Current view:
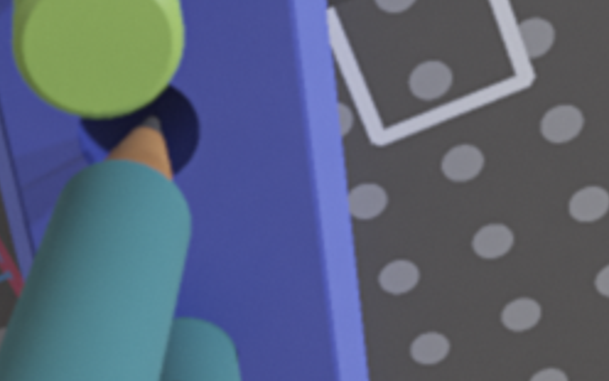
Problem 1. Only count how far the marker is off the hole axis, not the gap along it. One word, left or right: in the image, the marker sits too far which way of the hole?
right

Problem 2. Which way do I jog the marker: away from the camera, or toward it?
away

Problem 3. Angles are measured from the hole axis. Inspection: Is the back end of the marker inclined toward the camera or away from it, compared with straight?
The back end is inclined 6° toward the camera.

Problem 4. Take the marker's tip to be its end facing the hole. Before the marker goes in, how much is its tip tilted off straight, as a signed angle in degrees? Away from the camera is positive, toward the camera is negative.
+6°

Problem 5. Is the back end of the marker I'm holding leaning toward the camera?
Yes.

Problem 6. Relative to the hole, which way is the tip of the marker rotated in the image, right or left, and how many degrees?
Right, 9 degrees

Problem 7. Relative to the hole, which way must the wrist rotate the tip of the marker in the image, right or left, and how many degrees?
Left, 9 degrees

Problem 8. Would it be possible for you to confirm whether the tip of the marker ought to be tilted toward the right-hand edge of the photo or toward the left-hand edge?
It ought to be tilted toward the left-hand edge.
